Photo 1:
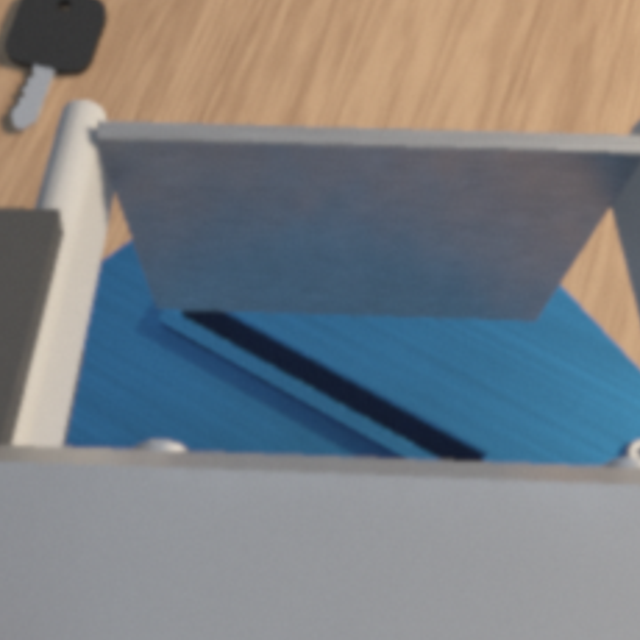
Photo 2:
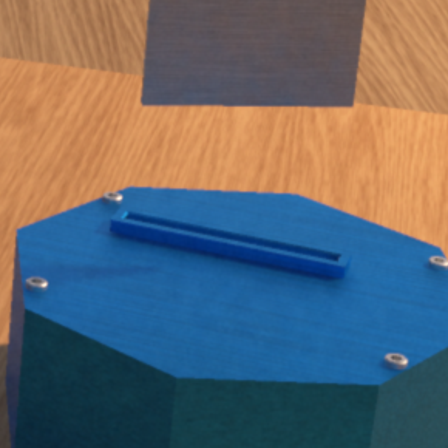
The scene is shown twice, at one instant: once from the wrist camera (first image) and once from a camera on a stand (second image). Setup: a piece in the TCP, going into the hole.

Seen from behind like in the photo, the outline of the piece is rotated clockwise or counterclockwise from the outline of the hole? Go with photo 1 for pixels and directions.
counterclockwise
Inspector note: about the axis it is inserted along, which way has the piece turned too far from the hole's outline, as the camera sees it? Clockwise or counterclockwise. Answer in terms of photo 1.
counterclockwise
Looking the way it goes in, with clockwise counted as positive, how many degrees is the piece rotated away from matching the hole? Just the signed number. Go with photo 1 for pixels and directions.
-27
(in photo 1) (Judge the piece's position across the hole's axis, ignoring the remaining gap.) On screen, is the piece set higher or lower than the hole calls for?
higher
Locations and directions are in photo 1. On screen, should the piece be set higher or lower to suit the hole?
lower
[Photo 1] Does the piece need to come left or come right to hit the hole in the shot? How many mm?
Left, 1.5 mm
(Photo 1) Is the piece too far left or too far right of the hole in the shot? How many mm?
Right, 1.5 mm
